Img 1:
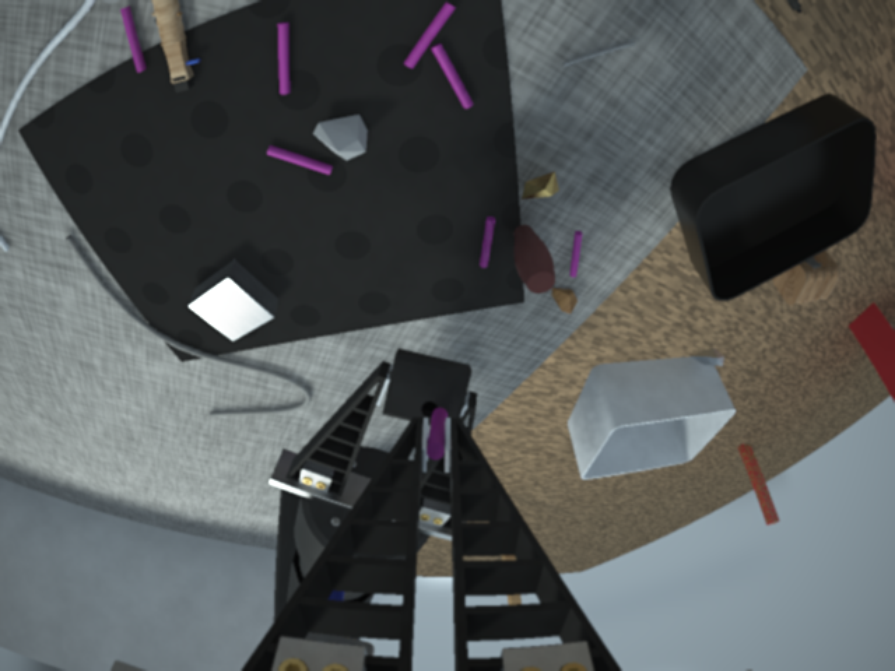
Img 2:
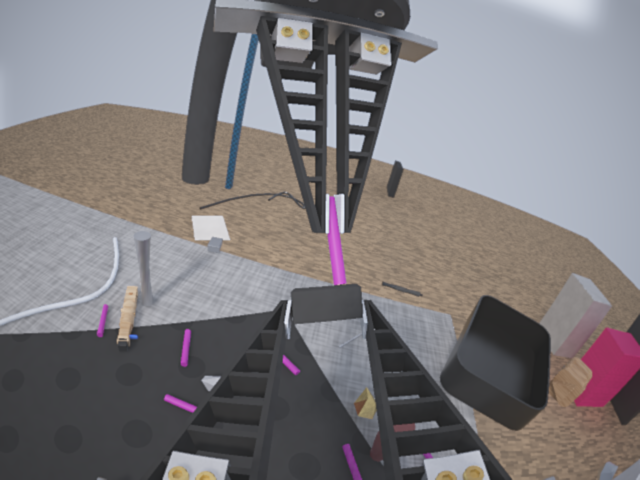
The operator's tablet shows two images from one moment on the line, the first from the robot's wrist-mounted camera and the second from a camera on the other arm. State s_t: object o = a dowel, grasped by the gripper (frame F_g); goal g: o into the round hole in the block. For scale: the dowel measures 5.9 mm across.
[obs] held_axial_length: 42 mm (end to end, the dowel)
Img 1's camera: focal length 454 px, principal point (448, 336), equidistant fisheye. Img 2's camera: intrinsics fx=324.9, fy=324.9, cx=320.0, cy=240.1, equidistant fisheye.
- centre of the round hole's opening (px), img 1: (429, 409)
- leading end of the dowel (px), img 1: (440, 414)
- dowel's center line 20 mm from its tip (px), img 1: (438, 430)
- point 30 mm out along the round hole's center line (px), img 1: (427, 434)
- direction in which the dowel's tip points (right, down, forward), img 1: [0.02, -0.11, 0.99]
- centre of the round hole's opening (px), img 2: (330, 285)
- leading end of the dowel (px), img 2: (340, 284)
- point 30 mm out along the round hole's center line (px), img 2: (324, 223)
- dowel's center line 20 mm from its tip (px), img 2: (334, 242)
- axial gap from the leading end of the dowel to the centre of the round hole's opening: 0.3 mm
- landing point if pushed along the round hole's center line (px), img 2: (340, 284)
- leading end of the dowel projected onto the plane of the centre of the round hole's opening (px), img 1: (440, 414)
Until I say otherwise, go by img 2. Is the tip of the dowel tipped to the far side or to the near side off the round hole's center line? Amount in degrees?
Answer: 0°
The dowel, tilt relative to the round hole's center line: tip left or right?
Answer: right
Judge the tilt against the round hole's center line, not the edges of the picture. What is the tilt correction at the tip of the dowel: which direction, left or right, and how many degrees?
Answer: Left, 3°
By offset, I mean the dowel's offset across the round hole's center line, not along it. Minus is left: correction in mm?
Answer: -4.7 mm
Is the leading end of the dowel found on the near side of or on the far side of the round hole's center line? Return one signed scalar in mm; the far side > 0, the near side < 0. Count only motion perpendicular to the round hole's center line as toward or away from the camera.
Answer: -0.4
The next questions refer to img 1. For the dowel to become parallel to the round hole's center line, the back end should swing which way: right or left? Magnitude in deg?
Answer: right, 2°
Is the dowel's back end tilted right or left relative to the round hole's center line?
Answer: left
